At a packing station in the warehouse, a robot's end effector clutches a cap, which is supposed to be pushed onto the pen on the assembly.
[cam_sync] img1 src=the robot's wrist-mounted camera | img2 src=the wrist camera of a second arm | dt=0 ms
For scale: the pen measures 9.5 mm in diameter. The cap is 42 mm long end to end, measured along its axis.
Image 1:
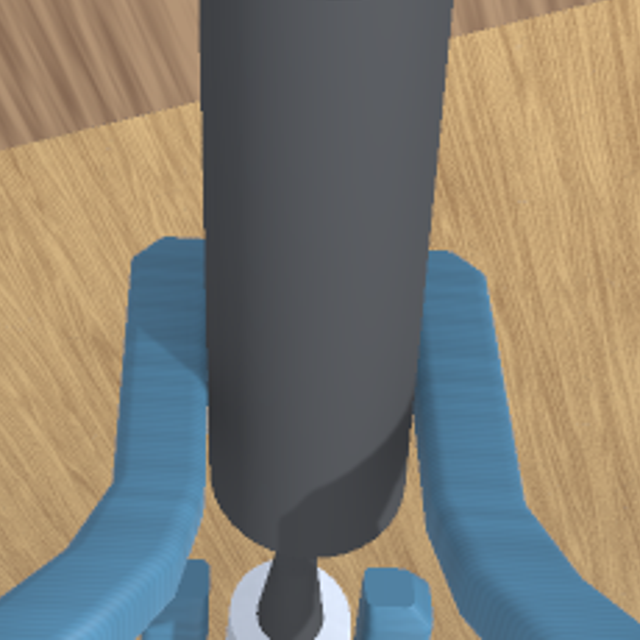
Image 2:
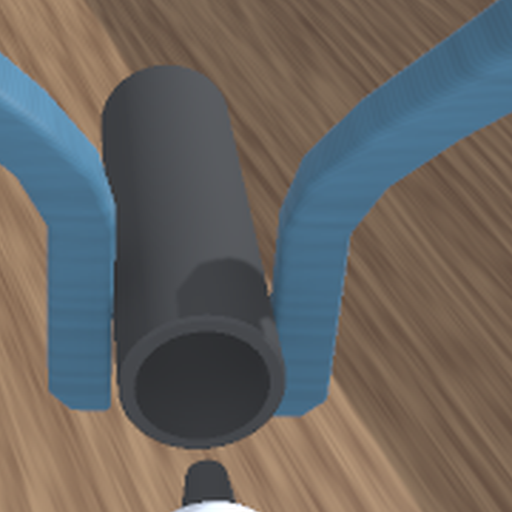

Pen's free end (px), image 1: [295, 557]
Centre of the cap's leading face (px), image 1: [306, 473]
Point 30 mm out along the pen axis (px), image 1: [324, 250]
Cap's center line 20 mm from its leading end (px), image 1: [315, 248]
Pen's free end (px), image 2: [206, 475]
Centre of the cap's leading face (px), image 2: [202, 386]
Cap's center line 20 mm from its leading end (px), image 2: [181, 242]
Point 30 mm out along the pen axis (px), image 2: [187, 233]
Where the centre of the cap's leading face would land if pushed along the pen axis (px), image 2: [209, 475]
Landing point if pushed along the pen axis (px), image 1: [298, 557]
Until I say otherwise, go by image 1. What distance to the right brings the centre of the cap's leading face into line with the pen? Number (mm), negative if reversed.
-0.2
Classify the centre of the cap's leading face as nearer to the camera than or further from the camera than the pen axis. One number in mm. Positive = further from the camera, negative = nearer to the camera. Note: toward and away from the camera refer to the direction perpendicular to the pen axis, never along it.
0.0
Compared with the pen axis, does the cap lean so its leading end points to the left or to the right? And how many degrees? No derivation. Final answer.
2 degrees right
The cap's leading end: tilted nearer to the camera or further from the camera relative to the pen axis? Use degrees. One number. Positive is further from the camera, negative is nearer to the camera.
-1
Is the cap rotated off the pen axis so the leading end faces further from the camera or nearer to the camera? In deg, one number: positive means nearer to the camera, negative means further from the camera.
1
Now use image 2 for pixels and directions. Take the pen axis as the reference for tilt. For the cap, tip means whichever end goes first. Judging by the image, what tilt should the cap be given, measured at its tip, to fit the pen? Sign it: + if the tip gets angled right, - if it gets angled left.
-2°
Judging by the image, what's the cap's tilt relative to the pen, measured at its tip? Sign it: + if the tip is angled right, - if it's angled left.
2°
